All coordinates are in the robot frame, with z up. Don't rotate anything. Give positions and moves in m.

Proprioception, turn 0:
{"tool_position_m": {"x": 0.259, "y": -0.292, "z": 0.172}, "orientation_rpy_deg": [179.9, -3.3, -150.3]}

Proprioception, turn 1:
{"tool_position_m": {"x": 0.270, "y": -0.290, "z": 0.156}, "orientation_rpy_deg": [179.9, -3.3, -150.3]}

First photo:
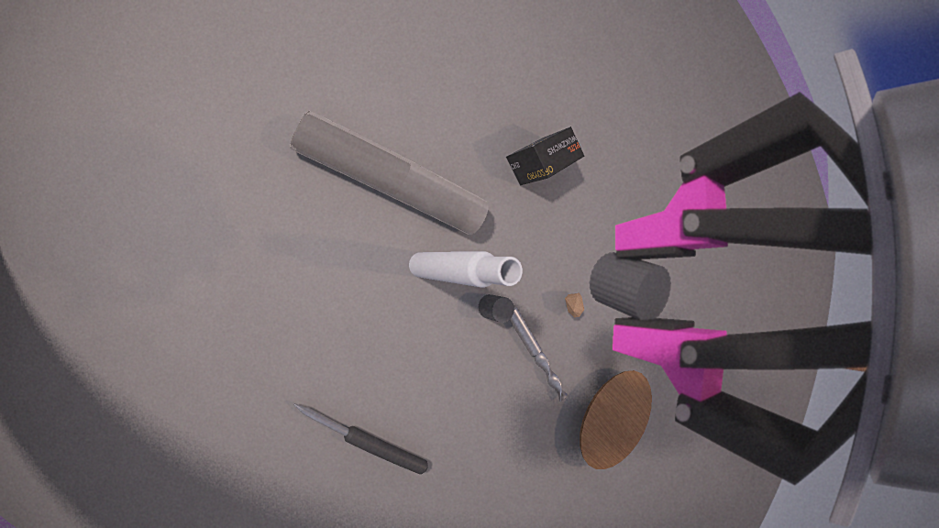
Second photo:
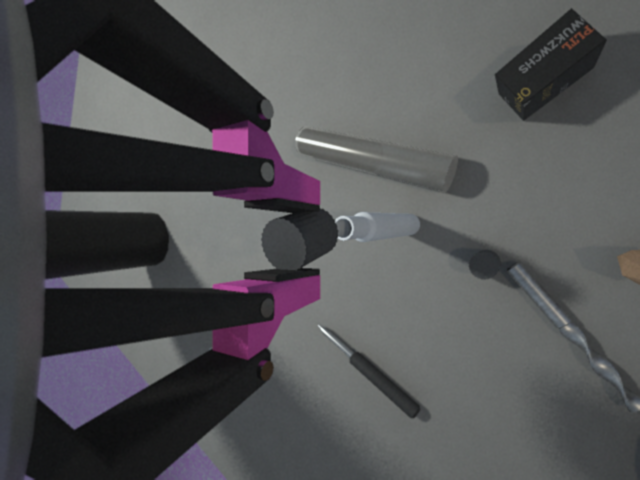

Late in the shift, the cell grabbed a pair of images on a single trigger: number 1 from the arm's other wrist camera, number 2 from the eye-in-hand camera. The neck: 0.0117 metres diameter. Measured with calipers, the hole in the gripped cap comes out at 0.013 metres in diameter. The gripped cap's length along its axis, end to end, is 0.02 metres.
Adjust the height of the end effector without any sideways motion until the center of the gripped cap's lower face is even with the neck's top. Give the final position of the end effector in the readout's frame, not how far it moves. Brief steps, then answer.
Now at {"x": 0.270, "y": -0.290, "z": 0.156}
Move by {"x": 0.000, "y": 0.000, "z": -0.041}
x: 0.270 + 0.000 = 0.270
y: -0.290 + 0.000 = -0.290
z: 0.156 - 0.041 = 0.115
Answer: {"x": 0.270, "y": -0.290, "z": 0.115}

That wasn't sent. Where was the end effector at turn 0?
{"x": 0.259, "y": -0.292, "z": 0.172}

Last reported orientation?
[179.9, -3.3, -150.3]
